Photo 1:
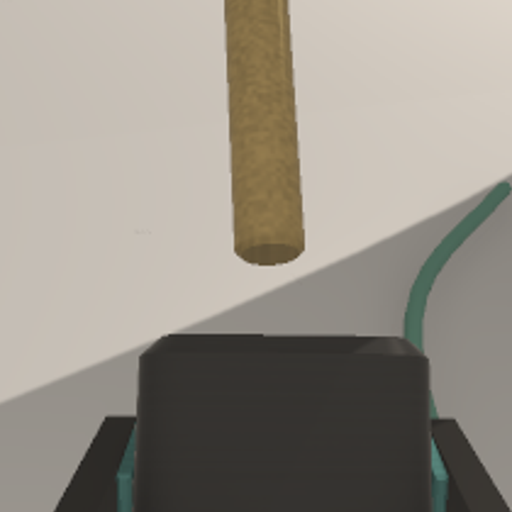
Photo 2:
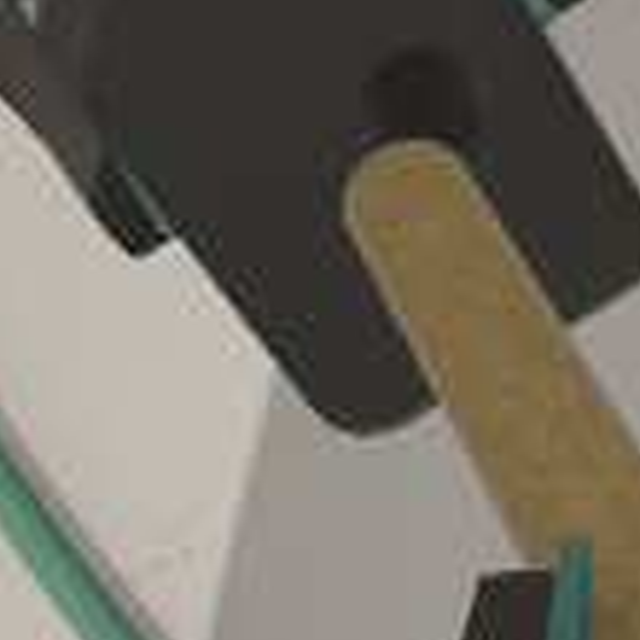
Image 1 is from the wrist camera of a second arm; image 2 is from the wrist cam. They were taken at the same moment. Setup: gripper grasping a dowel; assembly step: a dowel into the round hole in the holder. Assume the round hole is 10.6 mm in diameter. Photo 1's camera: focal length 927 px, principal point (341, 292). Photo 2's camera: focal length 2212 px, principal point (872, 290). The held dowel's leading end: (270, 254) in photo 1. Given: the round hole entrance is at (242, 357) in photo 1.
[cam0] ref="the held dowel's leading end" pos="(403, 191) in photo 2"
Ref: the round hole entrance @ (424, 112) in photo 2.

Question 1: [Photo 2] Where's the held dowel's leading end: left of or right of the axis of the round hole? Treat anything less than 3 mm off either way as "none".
Left
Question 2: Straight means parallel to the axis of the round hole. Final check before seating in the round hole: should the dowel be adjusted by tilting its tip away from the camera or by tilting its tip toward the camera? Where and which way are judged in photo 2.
It should be adjusted by tilting its tip 7° away from the camera.
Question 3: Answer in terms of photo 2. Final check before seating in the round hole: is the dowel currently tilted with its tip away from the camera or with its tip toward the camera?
It is tilted with its tip 7° toward the camera.
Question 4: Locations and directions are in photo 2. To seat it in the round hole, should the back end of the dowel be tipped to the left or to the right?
left
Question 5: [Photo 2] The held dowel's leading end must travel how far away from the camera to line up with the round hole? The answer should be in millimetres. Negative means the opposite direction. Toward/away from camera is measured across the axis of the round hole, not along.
+0.9
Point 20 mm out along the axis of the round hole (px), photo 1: (245, 211)
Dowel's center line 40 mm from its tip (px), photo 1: (256, 4)
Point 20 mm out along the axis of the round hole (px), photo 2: (469, 221)
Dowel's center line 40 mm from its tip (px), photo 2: (591, 518)
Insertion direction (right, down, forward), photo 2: [-0.33, -0.46, 0.83]
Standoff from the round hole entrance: 13.7 mm
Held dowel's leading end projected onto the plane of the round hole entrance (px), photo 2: (376, 118)
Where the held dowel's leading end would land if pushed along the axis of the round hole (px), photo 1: (268, 356)
